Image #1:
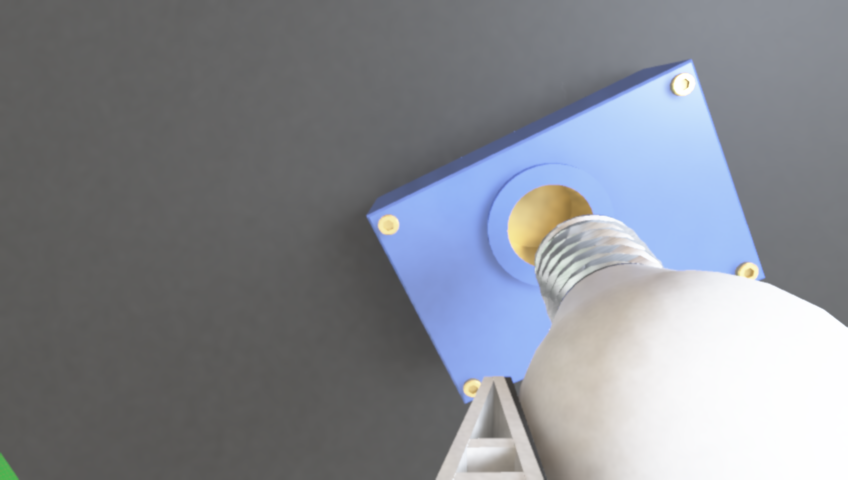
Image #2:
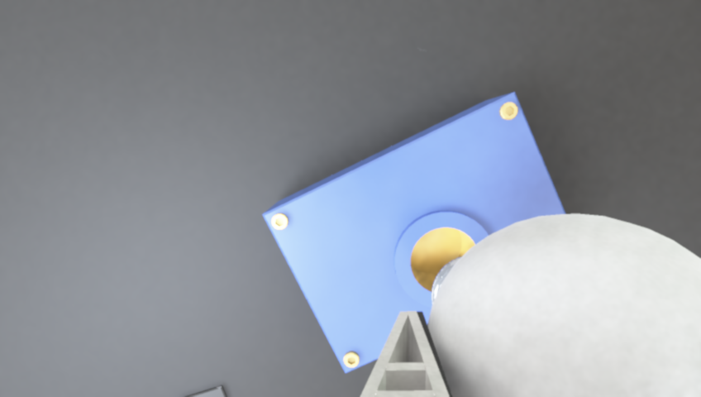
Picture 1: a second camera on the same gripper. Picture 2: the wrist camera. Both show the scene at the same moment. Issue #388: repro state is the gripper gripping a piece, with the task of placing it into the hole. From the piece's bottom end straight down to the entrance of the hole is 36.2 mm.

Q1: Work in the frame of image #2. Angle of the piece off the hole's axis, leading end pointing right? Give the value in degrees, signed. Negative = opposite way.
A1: -1

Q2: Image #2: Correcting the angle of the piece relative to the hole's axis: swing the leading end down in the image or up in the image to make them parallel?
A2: up

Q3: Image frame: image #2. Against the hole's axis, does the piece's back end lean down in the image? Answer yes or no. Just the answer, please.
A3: no
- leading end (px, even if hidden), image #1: [585, 260]
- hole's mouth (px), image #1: [551, 227]
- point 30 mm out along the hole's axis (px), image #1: [578, 253]
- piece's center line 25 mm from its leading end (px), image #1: [619, 319]
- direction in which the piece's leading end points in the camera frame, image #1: [0.03, -0.43, 0.90]
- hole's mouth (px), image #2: [444, 261]
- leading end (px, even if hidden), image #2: [471, 296]
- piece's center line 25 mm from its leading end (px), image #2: [502, 315]
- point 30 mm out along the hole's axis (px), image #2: [465, 288]
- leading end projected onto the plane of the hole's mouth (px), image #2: [444, 261]
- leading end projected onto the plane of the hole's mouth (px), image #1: [550, 227]
